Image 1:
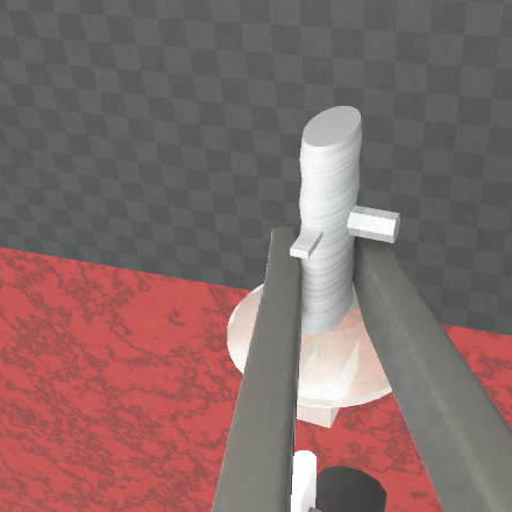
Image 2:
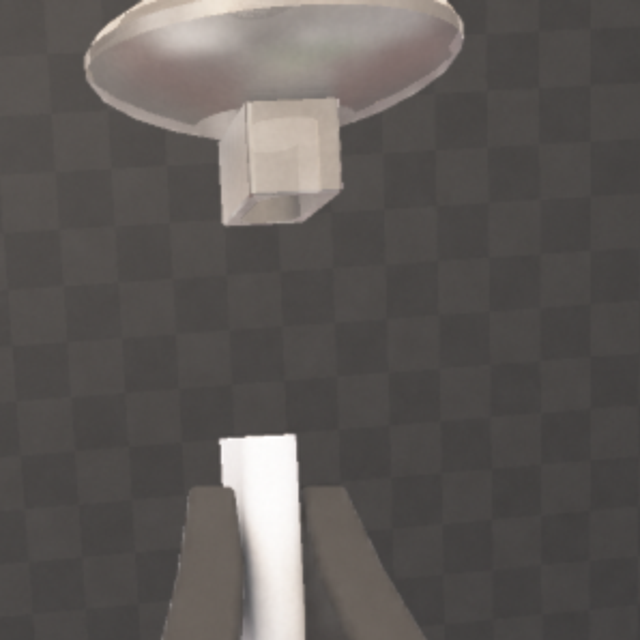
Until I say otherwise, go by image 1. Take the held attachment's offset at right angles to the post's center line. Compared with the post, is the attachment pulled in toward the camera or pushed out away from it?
Pushed out
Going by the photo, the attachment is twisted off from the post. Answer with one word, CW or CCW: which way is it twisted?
CW
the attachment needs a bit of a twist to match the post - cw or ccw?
ccw
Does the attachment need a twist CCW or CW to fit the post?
It needs a 2.0° twist CCW.
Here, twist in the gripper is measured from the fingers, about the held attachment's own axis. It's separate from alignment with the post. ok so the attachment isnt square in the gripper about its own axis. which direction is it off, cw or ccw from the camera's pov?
cw
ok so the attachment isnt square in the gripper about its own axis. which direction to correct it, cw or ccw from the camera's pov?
ccw
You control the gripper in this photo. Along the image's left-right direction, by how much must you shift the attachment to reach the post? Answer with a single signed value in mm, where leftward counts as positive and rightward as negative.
+6 mm
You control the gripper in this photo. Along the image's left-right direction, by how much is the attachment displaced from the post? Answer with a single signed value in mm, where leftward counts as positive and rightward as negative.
-6 mm
